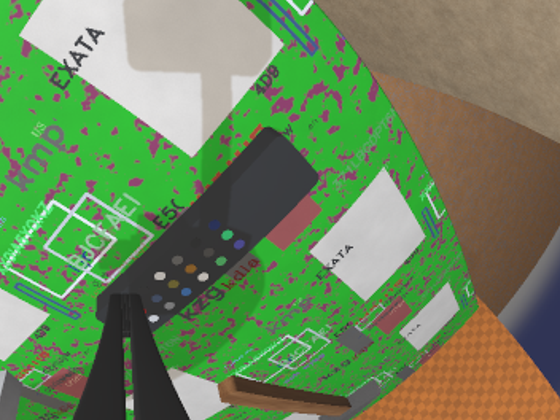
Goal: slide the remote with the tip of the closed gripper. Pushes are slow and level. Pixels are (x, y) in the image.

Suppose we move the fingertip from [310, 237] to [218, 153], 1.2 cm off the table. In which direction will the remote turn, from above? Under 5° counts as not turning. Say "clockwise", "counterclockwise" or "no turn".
counterclockwise
